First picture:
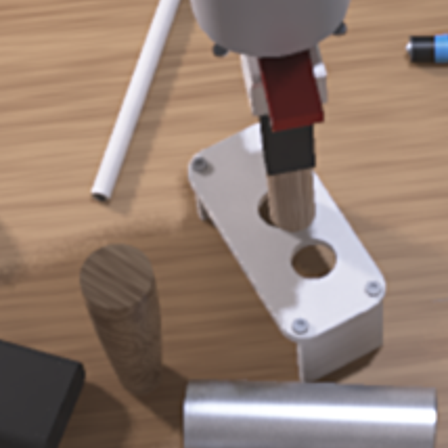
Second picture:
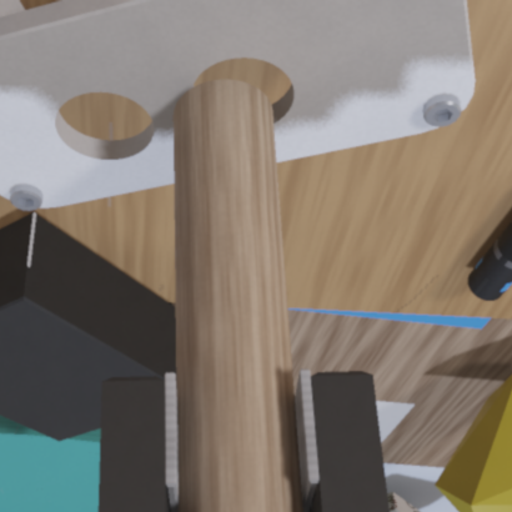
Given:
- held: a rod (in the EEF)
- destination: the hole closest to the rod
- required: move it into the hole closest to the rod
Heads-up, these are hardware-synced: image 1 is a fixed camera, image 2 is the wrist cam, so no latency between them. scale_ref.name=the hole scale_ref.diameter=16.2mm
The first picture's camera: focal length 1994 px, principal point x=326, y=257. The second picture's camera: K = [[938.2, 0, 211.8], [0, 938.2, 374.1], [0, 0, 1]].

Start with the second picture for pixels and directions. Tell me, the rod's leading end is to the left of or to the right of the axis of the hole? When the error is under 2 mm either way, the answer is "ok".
Left
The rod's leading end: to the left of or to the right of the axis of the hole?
Left
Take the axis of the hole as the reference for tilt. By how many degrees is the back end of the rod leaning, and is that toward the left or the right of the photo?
2.1°, toward the right.
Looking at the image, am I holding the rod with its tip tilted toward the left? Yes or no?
Yes
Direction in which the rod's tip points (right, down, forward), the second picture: [-0.03, -0.89, 0.46]
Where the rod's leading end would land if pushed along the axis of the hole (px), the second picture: x=223, y=113
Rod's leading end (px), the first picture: x=293, y=212
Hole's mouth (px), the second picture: x=242, y=96
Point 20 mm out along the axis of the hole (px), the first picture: x=278, y=178
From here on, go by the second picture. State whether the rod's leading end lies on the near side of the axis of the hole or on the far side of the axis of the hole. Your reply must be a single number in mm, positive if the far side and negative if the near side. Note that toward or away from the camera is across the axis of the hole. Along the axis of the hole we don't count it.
+3.8
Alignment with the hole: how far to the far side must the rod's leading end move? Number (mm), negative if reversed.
-3.8
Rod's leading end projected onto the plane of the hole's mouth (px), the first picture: x=293, y=213
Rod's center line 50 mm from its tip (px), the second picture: x=235, y=395
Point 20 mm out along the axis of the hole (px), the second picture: x=243, y=198
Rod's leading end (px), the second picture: x=223, y=115
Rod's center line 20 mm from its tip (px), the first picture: x=290, y=181
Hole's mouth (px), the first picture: x=280, y=207
